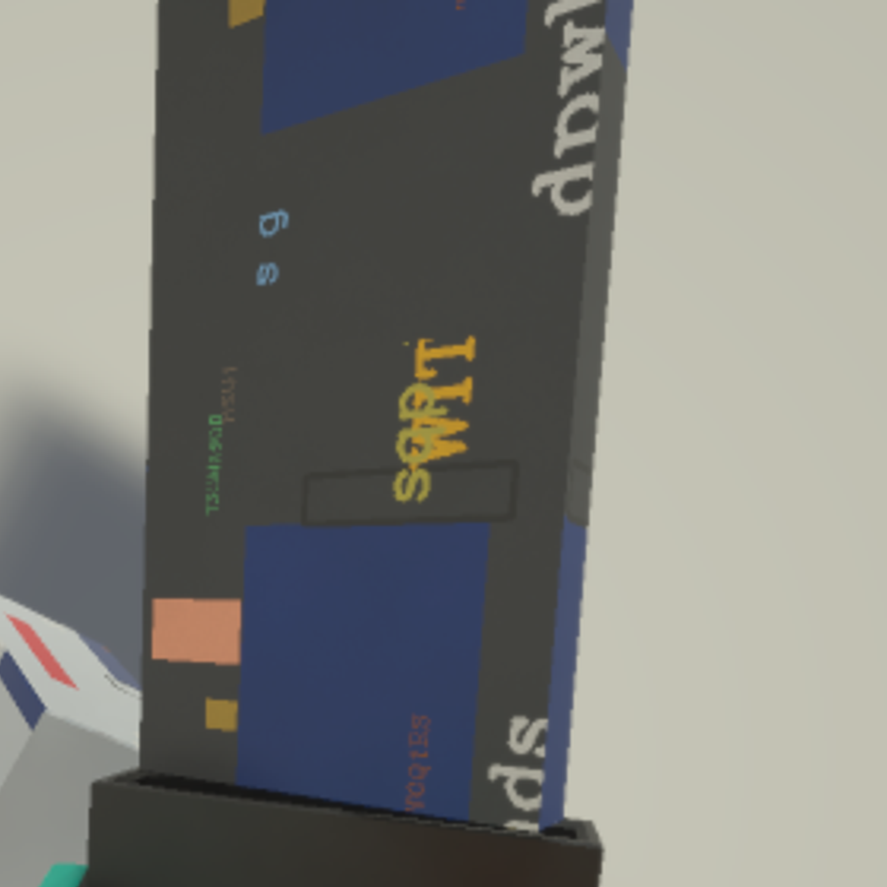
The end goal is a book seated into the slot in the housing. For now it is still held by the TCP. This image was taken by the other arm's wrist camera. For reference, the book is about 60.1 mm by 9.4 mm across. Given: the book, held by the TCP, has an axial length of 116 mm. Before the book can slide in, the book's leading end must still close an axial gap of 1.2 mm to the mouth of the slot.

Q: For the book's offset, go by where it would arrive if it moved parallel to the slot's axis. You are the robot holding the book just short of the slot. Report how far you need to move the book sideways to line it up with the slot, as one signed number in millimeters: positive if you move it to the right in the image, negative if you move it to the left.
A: +1.7 mm
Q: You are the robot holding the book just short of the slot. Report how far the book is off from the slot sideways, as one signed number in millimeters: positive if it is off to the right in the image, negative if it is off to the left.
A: -1.7 mm
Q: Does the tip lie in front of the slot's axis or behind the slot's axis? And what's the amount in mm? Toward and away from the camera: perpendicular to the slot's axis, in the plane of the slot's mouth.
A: Unclear from this view: somewhere between 8.0 mm in front and 3.0 mm behind. A closer look or another angle would help.
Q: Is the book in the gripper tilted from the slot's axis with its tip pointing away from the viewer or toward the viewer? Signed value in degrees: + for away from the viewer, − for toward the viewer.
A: 0
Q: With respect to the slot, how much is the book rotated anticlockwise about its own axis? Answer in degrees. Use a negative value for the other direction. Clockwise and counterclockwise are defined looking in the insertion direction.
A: -19
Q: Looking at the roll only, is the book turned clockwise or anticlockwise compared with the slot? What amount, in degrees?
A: Clockwise, 19 deg
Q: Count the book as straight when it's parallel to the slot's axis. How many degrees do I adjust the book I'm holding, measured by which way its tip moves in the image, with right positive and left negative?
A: -2°
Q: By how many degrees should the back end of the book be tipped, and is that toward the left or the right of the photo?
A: 2°, toward the right.
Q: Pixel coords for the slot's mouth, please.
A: (341, 800)
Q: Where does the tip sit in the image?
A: (329, 793)
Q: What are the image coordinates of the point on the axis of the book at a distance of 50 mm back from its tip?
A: (349, 409)
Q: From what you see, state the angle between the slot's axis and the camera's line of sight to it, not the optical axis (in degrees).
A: 80 deg
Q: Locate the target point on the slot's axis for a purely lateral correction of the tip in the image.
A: (342, 791)
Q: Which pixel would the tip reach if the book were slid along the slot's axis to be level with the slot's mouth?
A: (328, 802)
